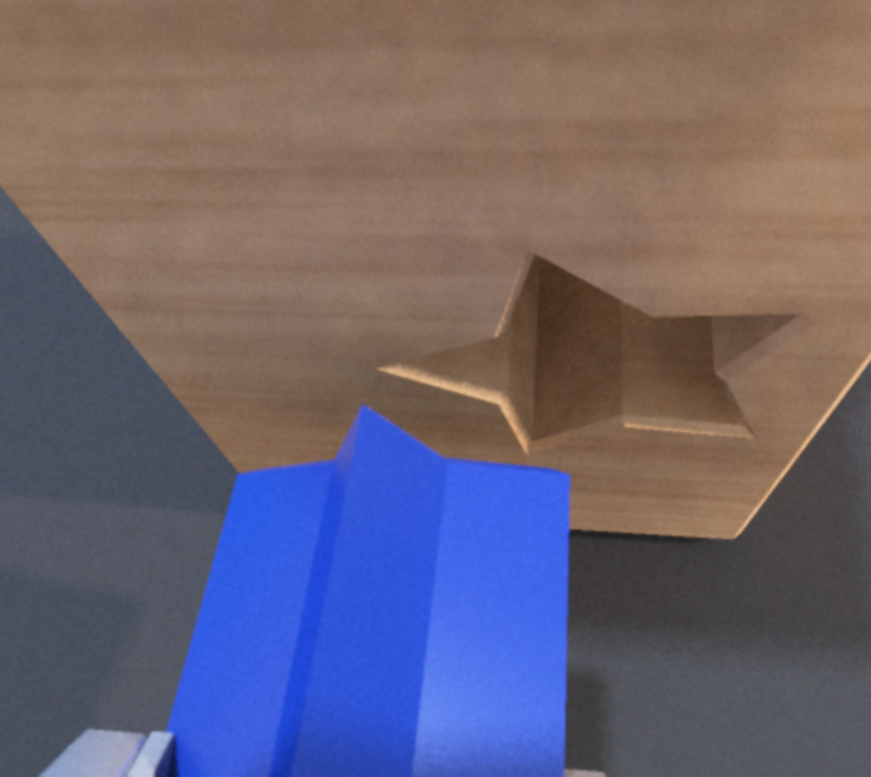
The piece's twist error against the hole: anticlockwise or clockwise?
The twist error is clockwise.

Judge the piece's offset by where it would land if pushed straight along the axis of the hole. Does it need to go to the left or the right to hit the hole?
right

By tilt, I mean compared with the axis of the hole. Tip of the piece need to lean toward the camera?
Yes

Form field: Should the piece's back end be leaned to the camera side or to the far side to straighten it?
The back end should be leaned 8° to the far side.

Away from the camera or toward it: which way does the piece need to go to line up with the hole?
toward

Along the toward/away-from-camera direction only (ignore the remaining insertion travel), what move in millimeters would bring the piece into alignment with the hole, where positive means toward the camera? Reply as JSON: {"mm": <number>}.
{"mm": 1.1}

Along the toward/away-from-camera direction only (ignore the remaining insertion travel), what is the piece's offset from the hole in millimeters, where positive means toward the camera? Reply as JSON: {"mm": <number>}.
{"mm": -1.1}
